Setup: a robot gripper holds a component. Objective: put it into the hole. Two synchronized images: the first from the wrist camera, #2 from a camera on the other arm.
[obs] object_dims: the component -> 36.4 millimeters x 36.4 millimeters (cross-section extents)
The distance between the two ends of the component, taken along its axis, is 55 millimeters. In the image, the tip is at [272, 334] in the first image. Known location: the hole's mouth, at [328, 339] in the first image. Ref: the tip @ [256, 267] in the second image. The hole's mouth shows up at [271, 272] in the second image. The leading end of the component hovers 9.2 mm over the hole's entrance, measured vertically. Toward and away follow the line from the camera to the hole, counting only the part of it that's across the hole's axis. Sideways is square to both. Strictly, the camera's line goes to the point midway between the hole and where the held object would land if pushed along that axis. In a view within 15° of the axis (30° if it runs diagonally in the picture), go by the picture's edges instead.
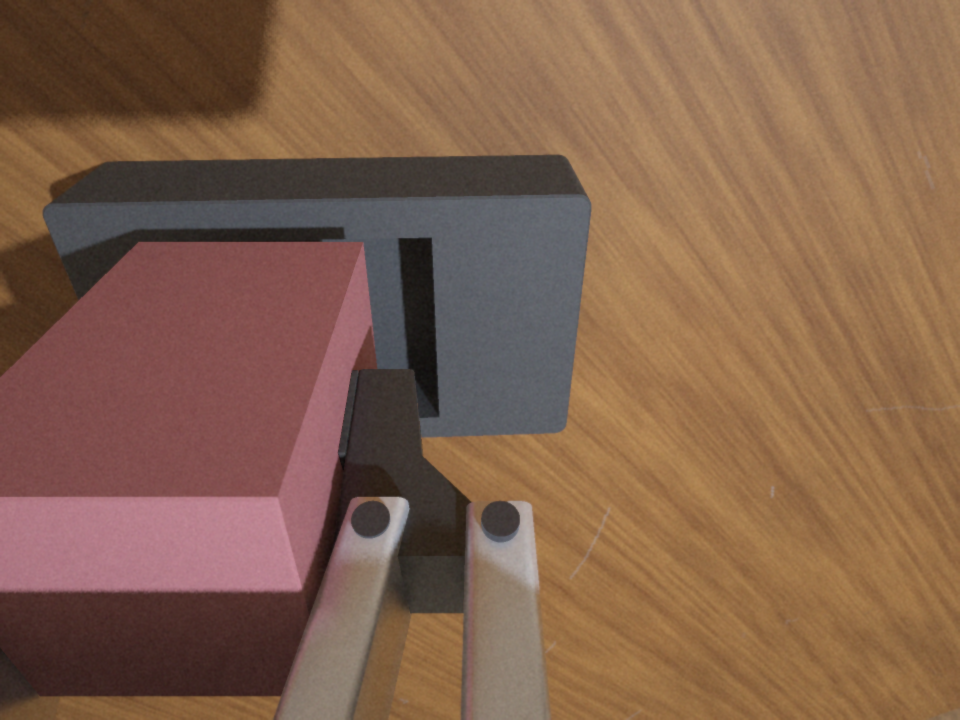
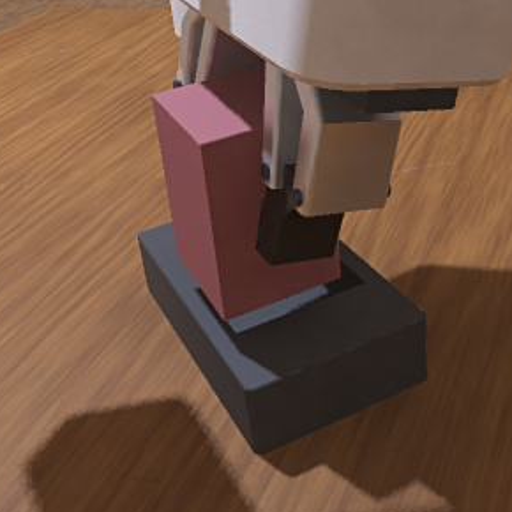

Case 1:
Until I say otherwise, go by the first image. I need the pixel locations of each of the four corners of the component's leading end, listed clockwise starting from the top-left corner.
[139, 241], [363, 241], [382, 411], [197, 411]
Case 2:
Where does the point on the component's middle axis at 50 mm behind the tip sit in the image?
[156, 577]
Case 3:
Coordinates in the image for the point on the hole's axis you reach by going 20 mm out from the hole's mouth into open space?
[311, 403]
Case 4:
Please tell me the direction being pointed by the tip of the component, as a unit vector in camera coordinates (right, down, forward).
[0.00, -0.58, 0.81]
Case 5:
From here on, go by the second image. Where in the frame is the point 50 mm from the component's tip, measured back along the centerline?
[239, 115]
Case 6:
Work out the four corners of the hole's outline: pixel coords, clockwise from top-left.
[183, 263], [300, 223], [365, 282], [236, 333]
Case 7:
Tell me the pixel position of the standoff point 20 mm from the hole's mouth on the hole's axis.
[264, 217]
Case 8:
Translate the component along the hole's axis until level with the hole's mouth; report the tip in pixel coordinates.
[260, 292]
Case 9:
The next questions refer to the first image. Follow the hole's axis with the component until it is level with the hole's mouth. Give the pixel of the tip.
[282, 308]
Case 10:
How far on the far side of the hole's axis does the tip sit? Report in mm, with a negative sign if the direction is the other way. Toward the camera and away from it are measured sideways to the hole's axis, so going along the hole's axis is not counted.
-3.8
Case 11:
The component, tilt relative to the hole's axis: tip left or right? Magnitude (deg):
Right, 2.5°
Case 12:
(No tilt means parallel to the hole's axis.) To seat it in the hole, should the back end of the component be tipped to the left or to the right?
right
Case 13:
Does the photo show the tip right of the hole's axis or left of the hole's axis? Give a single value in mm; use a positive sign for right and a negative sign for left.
-9.9
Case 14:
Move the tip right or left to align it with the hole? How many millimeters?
Right, 9.9 mm
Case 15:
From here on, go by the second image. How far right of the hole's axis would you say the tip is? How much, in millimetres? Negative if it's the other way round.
-4.1
